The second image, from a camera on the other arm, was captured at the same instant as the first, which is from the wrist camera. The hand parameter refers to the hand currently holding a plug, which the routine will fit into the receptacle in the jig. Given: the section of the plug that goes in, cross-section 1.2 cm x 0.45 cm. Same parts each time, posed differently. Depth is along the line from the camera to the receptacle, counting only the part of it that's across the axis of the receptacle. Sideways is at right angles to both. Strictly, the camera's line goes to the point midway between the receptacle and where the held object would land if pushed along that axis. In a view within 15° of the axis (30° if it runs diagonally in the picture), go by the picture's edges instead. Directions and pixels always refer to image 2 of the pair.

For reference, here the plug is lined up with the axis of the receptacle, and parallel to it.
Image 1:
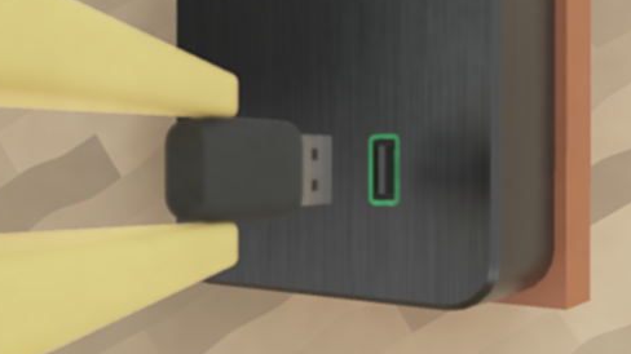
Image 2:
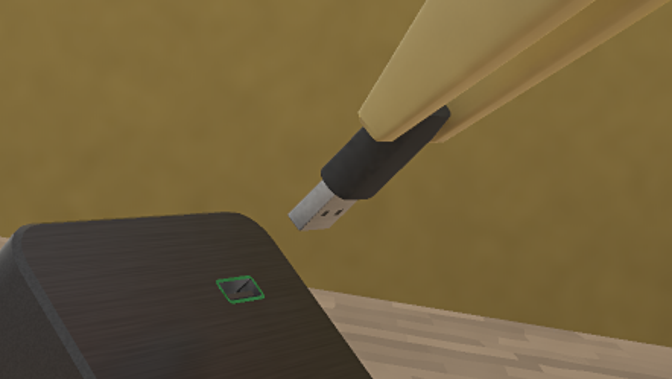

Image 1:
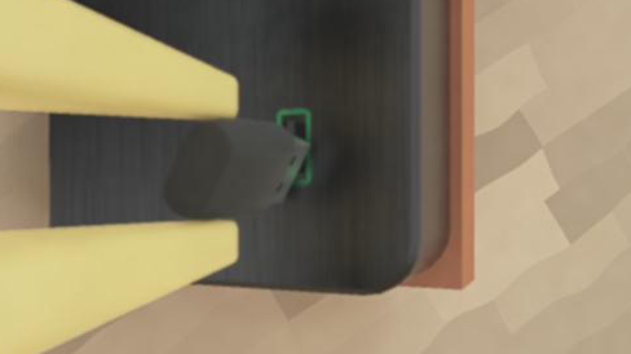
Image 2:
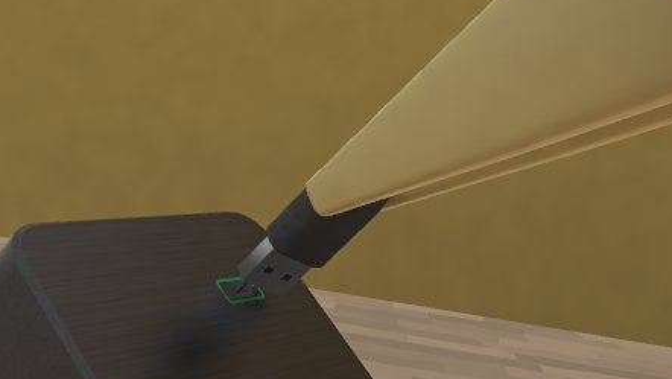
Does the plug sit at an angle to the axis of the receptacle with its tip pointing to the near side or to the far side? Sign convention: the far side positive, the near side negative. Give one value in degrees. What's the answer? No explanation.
0
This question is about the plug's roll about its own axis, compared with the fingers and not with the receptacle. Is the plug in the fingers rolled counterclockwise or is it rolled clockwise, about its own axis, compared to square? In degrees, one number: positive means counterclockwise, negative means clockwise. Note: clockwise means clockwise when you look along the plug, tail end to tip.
-28
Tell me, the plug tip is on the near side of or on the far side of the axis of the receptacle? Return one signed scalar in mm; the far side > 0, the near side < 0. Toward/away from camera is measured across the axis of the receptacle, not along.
3.5
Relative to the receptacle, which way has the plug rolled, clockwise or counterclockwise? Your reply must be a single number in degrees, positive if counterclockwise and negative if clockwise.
-28
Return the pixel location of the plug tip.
x=259, y=282

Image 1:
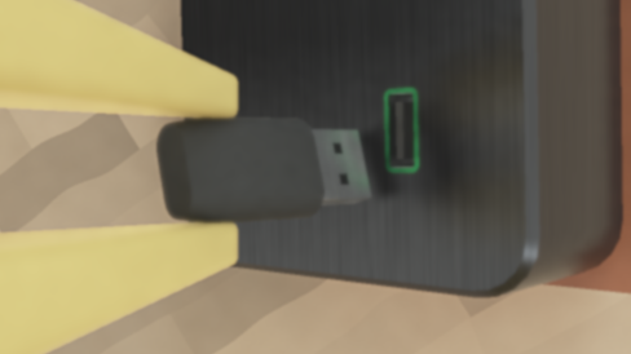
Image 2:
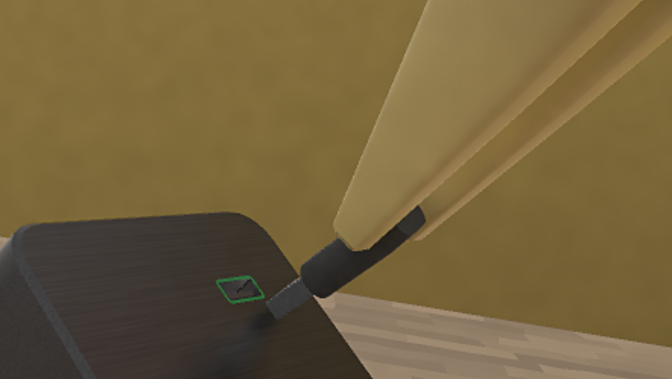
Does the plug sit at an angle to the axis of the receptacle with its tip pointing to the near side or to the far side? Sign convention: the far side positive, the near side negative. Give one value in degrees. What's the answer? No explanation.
4
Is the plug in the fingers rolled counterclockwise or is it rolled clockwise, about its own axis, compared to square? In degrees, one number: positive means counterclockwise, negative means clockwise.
15
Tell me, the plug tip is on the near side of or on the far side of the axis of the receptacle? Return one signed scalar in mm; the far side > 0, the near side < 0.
3.4
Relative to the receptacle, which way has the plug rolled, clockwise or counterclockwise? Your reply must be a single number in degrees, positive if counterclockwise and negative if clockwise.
16
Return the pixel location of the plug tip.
x=282, y=303

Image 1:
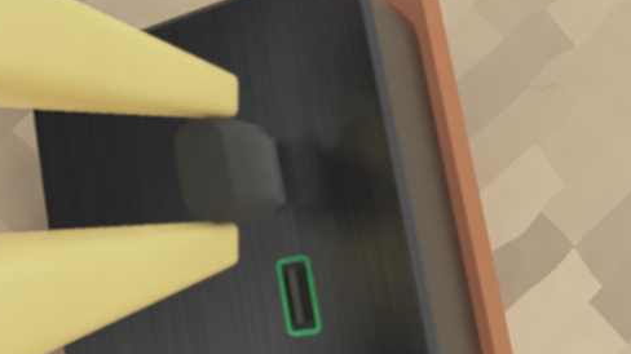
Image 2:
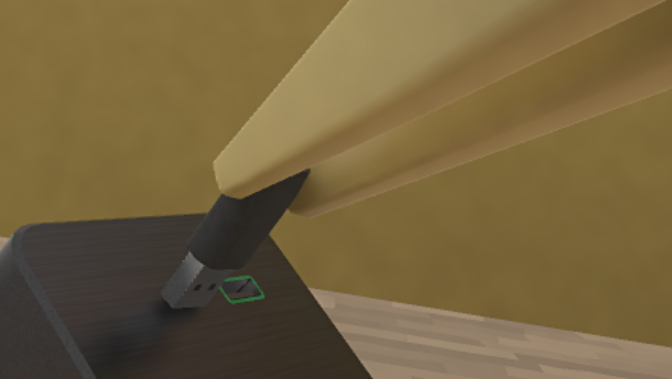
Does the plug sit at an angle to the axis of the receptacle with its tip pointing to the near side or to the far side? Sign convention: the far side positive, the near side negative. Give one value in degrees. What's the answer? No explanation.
-8
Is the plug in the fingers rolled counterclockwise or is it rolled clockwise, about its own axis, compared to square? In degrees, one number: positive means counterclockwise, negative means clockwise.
11
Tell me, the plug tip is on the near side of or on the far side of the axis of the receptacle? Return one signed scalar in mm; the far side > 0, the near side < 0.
-21.8
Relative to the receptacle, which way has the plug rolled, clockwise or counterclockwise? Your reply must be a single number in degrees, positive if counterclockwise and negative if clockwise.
-1
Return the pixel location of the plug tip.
x=182, y=300
